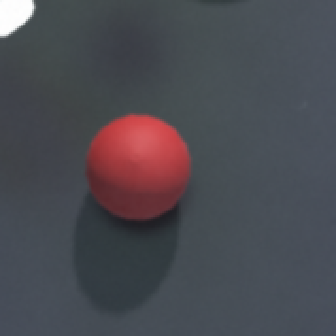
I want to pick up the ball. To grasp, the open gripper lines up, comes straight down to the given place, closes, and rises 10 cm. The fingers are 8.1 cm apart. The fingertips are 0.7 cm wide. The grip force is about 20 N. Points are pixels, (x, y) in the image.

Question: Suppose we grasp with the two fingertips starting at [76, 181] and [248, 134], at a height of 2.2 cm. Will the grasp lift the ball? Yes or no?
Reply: Yes
